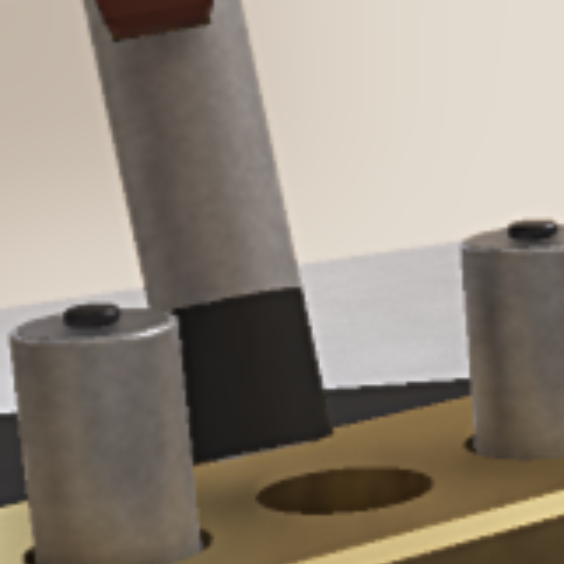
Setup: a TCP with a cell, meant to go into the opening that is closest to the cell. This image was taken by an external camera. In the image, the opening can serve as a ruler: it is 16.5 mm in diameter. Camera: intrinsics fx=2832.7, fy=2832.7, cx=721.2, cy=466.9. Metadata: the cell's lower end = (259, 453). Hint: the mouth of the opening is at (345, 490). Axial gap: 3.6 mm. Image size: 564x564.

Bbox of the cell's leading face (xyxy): [183, 437, 334, 468]
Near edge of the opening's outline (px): (348, 512)
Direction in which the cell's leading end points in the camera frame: [0.20, 0.98, 0.04]
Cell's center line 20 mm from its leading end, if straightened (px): (238, 241)
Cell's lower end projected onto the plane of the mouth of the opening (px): (262, 490)
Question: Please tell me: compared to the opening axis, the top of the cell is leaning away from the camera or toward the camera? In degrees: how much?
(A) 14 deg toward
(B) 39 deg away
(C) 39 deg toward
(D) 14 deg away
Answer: D
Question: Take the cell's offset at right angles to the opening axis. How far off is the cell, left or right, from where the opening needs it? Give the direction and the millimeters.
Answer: 7.6 mm left
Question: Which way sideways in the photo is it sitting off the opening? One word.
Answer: left
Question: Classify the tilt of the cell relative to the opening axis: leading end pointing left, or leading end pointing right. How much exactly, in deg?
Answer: Right, 7 deg
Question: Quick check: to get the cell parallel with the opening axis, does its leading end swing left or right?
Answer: Left
